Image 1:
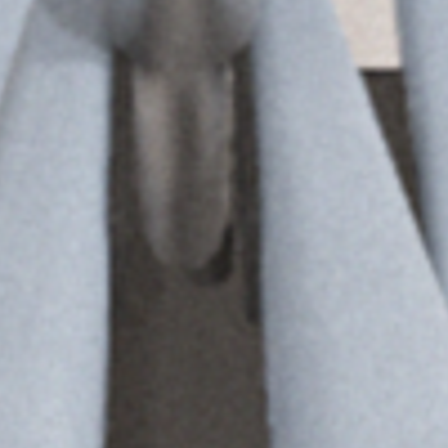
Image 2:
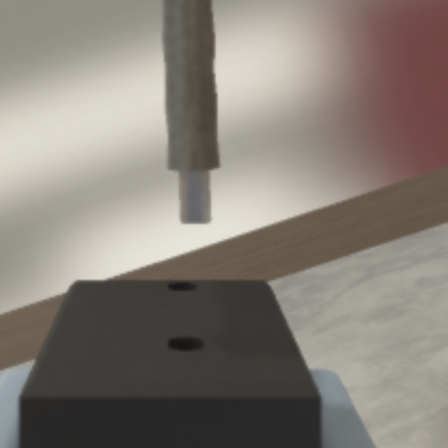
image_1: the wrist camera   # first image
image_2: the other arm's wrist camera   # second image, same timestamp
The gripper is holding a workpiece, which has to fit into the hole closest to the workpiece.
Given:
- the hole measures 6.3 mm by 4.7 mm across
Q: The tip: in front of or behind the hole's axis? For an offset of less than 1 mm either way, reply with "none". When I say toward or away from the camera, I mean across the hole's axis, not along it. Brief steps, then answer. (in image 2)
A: Image 2: tip at x=195, y=221, hole at x=185, y=343
Image 1: tip at x=184, y=230, hole at x=206, y=250
Let g be the gap along the axis, d the offset away from image 2's camera, and s the offset to the right in image 2
s ≈ 1.3 mm
In image 2 it looks 15.8 mm out along the axis: 0.96 g + 0.26 d = 15.8
In image 1 it looks 1.7 mm out along the axis: 0.32 g - 0.94 d + 0.1 s = 1.7
Solving: g = 15.5 mm, d = 3.6 mm
Final answer: behind
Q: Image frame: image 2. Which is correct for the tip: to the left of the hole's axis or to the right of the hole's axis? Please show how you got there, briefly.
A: Tip at x=195, y=221, hole at x=185, y=343
Gap along the axis ≈ 15.4 mm
Pushed straight in, it lands at x=195, y=336
Its miss has a component of 10.1 px to the right
Scale that way ≈ 7.59 px/mm
Offset = 10.1 / 7.59 = 1.3 mm
Final answer: right
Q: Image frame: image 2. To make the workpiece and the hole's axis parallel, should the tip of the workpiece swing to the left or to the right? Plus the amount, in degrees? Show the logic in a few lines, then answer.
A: Tip at x=195, y=221
20 mm back along its center line: x=189, y=71
If it were straight, that would be at x=195, y=71
The difference has a component of 5.9 px to the left
At about 7.47 px/mm, that's 5.9 / 7.47 = 0.8 mm
Its rear end leans asin(0.8 / 20) = 2° that way, so its tip points to the right
Final answer: 2 degrees left
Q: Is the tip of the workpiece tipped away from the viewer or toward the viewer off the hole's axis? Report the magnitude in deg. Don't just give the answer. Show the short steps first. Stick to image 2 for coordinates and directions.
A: If it were straight, the workpiece would be seen about 81° from end-on
It's seen about 81° from end-on
Its rear end leans 81 - 81 = 0°
Final answer: 0 degrees
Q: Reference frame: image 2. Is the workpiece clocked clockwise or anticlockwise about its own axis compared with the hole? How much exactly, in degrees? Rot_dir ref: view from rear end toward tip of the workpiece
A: 1 degree anticlockwise
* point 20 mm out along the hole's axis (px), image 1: x=198, y=165
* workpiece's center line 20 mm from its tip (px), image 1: x=182, y=137
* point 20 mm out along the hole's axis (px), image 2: x=185, y=189
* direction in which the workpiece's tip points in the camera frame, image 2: [0.04, 1.00, -0.01]
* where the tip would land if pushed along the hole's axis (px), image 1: x=192, y=292
